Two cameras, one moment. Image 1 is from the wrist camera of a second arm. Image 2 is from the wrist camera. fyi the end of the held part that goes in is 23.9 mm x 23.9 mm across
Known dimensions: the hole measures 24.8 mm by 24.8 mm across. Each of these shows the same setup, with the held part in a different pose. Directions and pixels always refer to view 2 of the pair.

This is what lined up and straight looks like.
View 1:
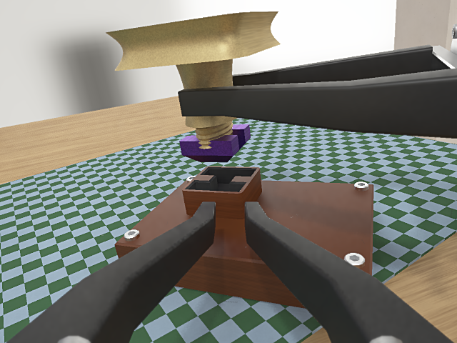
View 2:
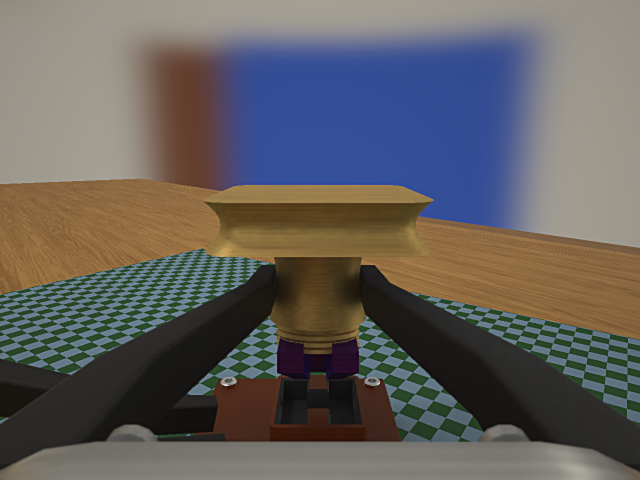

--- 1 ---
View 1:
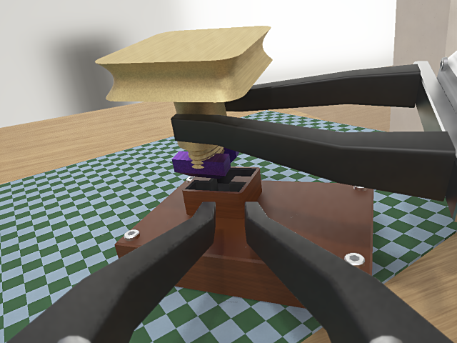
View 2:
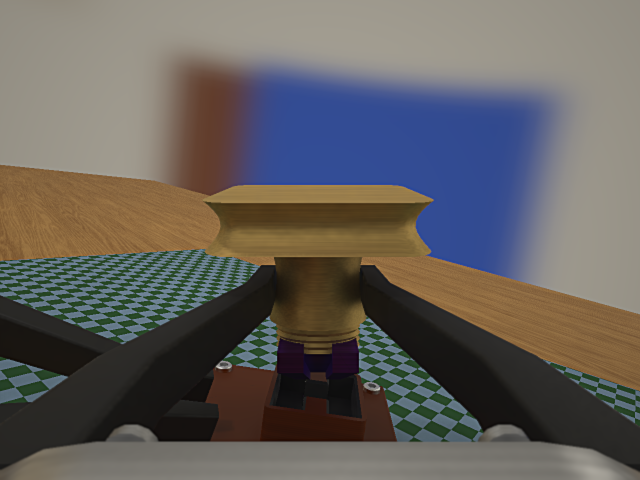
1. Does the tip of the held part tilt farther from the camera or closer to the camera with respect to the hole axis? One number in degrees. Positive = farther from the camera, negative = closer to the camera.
4

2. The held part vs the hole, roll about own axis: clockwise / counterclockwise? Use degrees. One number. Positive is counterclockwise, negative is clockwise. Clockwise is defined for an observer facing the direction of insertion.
2

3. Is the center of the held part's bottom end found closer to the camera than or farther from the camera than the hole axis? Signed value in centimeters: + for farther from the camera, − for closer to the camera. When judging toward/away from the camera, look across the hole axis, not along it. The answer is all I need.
0.51

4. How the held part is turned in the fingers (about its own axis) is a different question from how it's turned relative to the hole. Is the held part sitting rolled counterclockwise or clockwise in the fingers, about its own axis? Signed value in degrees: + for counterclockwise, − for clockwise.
0
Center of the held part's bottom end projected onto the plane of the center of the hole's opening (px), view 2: [316, 380]

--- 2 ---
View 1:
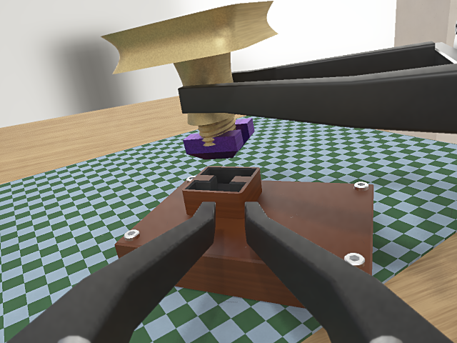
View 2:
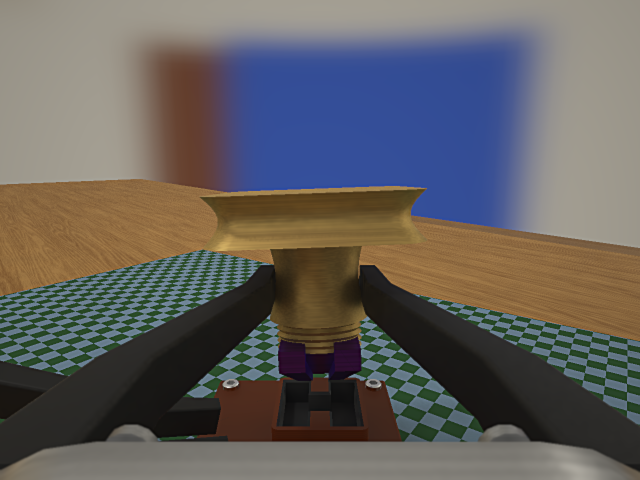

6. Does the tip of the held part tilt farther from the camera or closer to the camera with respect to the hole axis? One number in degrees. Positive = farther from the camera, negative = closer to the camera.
-4

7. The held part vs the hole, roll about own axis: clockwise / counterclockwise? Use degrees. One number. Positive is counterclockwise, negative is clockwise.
0

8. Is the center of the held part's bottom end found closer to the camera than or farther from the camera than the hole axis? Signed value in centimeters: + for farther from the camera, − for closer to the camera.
-0.26

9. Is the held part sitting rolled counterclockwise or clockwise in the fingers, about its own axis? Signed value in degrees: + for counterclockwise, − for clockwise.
0
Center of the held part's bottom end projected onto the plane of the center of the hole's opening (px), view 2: [320, 405]

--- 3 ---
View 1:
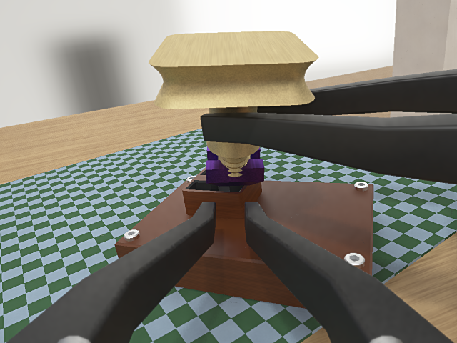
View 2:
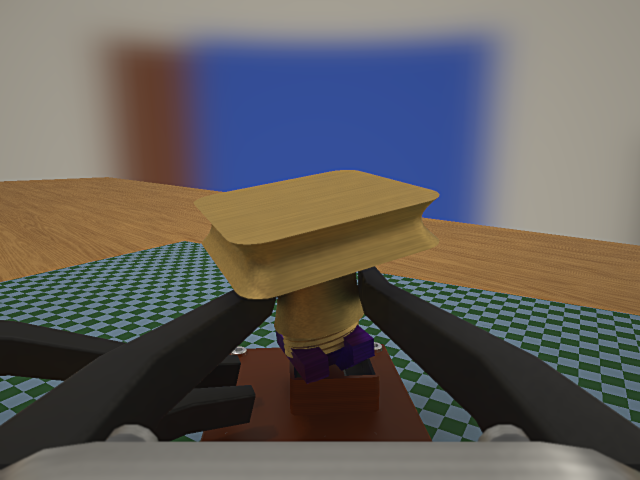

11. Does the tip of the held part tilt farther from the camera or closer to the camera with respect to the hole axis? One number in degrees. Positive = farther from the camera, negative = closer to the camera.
9

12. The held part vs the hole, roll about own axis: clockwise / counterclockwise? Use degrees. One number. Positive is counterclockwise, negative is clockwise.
22

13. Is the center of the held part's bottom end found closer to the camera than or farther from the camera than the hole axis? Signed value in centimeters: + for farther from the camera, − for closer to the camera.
-0.76

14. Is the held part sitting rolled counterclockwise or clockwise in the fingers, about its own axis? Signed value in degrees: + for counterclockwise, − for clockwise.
26
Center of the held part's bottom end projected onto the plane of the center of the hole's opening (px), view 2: [325, 367]

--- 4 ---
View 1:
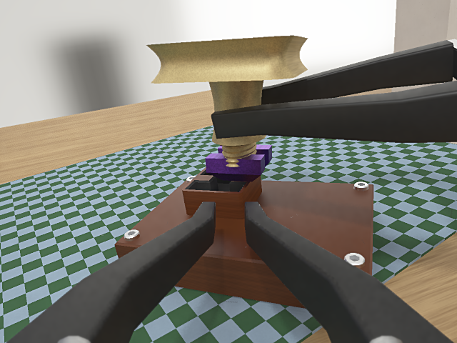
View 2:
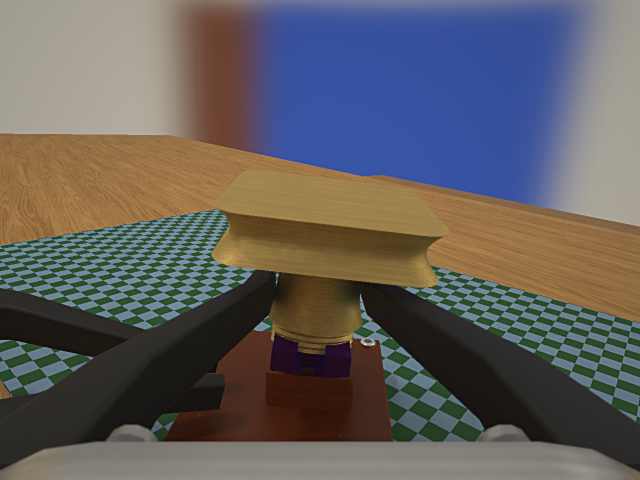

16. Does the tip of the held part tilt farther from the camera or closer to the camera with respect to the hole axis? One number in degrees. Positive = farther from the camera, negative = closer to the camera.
3

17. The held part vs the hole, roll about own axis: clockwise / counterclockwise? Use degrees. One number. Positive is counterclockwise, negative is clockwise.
4

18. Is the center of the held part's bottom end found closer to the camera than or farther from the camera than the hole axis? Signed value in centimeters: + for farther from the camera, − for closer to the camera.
-0.99

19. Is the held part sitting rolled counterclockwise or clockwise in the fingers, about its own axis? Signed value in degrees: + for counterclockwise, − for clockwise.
0
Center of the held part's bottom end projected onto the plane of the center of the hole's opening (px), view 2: [308, 367]
